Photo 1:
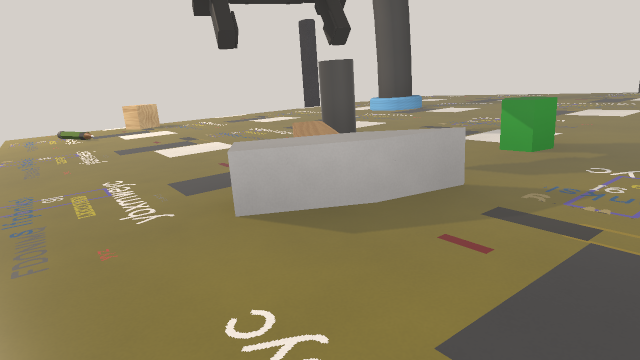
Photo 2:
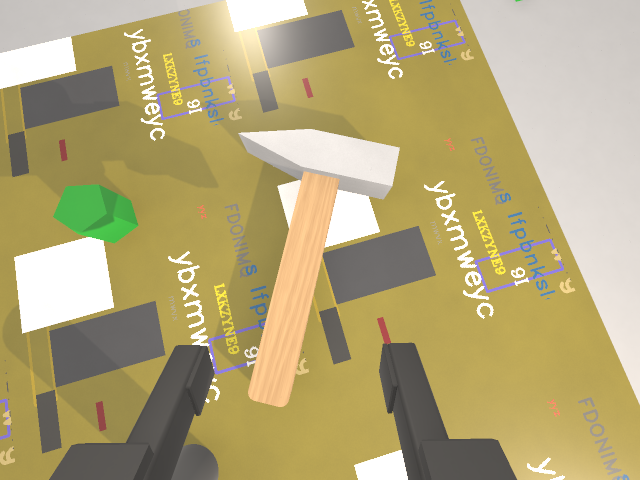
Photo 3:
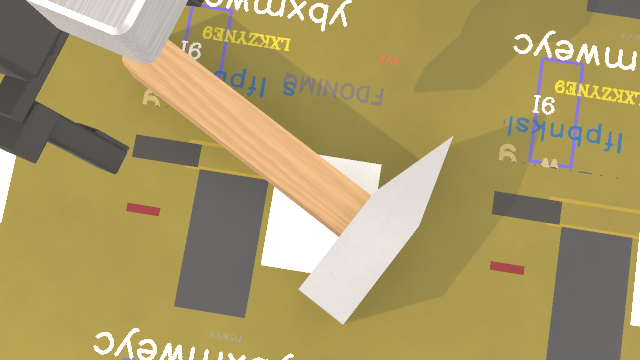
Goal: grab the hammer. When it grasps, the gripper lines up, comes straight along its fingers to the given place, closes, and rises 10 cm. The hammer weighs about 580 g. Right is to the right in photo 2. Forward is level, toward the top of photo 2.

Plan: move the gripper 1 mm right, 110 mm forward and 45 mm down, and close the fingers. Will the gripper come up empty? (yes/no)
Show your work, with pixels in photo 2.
Open fingertips: [250, 160] and [361, 159]
Their height above the table: 40 mm
Way in: clear.
Between the pads: nothing. They close 9 mm short of it.
Answer: yes
